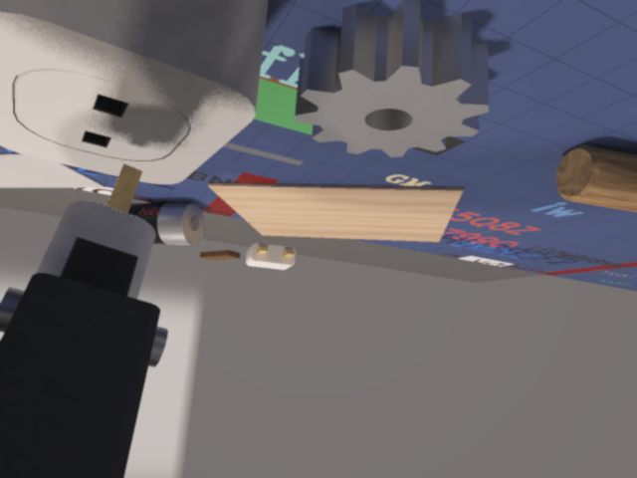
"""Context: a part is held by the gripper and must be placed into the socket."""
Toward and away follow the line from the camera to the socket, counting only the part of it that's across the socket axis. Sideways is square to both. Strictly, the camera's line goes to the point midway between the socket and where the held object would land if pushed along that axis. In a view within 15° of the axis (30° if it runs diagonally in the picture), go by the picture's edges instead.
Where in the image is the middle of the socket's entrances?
(102, 124)
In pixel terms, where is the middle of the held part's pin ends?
(116, 204)
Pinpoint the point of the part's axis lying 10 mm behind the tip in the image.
(104, 237)
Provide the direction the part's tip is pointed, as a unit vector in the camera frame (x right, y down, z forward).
[0.01, -0.77, 0.64]
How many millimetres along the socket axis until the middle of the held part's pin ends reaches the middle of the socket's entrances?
18 mm
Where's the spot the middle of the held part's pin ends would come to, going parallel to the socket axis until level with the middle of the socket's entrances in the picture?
(129, 132)
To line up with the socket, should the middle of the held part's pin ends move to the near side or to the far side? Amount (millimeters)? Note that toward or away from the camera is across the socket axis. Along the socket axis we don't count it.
Near side, 1 mm
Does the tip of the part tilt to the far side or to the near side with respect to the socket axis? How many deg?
Far side, 25°
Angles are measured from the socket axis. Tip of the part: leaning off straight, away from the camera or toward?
Away
